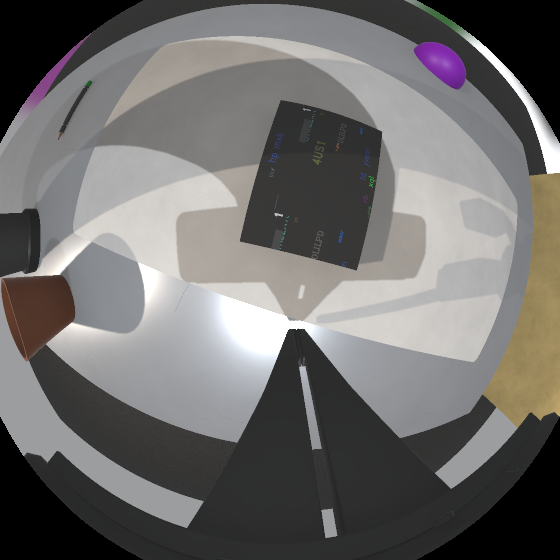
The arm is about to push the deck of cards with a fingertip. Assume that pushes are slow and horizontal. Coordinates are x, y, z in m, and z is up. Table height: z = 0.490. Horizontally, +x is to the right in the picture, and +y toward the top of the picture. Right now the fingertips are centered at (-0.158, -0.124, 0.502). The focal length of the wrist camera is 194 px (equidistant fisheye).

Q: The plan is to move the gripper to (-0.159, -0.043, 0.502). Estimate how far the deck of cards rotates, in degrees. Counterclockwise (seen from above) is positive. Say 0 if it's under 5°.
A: -10
